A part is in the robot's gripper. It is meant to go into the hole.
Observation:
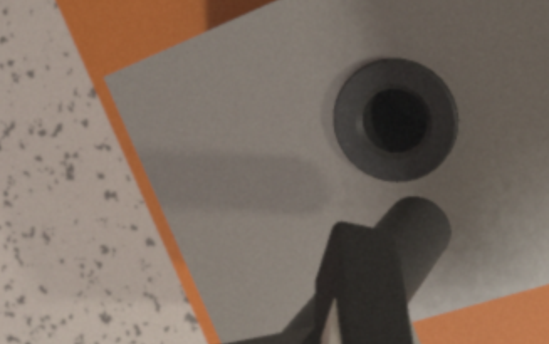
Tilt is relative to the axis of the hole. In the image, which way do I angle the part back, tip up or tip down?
Tip down
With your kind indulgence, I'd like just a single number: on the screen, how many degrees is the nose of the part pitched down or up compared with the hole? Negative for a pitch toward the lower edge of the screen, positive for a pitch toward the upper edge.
+6.4°
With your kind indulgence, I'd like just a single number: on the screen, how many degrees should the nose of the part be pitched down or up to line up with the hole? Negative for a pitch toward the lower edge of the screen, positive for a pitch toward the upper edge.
-6.4°
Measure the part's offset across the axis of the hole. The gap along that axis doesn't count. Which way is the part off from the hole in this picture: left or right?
right
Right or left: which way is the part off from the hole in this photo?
It's off to the right.
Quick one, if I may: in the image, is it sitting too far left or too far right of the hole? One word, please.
right
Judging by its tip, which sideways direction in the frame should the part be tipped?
Left
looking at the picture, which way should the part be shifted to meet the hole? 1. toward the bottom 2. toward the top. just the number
2
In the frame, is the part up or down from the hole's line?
It's down from the line in the frame.
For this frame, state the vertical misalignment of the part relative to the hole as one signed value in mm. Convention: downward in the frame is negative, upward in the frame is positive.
-13.4 mm
